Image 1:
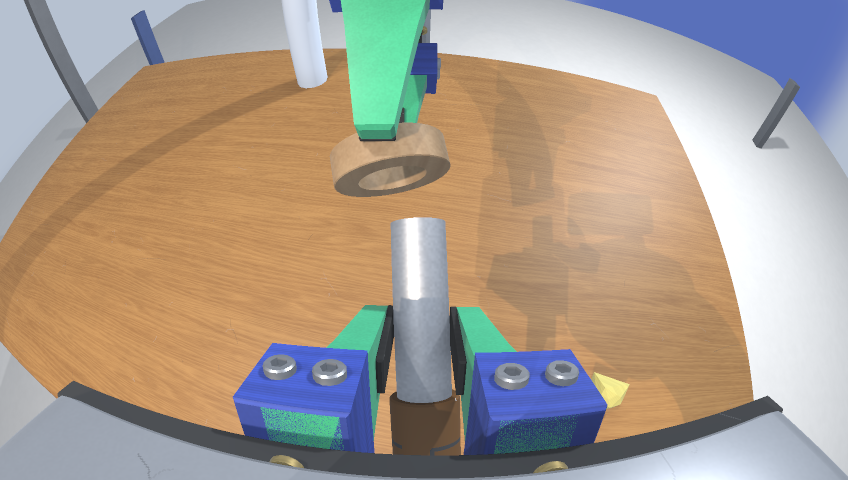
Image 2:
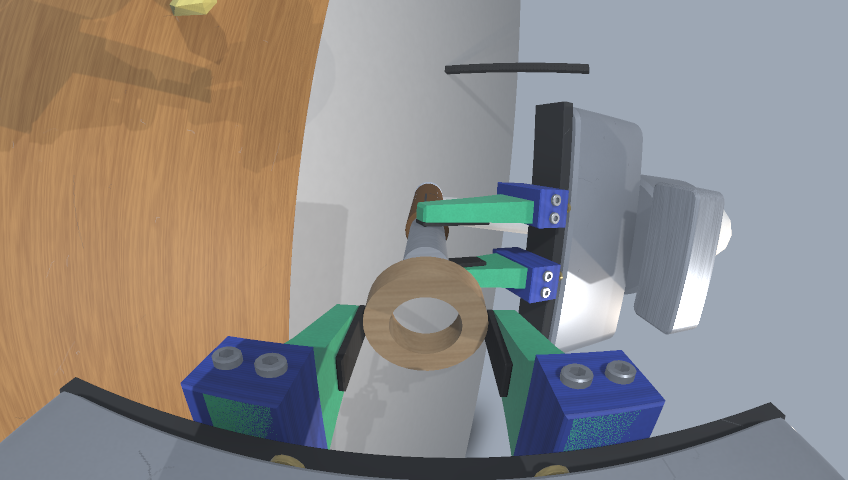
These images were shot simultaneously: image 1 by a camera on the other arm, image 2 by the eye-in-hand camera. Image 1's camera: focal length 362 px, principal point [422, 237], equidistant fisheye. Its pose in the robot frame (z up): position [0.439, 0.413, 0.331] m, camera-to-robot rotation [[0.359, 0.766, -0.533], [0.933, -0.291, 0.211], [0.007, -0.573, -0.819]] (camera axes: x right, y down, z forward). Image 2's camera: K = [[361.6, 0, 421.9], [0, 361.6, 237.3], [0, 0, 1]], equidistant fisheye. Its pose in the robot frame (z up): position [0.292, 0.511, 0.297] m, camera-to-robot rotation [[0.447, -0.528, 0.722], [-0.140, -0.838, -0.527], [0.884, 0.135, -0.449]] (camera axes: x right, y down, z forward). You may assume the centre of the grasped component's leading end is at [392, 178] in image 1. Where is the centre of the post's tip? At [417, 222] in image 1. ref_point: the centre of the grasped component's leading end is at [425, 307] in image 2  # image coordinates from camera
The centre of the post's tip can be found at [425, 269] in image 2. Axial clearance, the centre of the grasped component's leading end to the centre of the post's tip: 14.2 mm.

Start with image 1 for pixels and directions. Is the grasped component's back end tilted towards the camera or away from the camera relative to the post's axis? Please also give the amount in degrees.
0°
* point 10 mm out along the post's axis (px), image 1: [416, 191]
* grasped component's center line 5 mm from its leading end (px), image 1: [389, 163]
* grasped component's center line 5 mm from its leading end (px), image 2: [425, 317]
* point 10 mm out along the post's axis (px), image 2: [425, 280]
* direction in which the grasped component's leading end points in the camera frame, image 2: [0.01, -0.42, 0.91]
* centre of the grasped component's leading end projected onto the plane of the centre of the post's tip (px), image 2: [426, 289]
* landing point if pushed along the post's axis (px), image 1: [393, 223]

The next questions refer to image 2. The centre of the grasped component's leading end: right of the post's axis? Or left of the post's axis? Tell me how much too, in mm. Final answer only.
right, 0.5 mm

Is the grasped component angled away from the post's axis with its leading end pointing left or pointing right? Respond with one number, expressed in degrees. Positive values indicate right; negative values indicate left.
-1
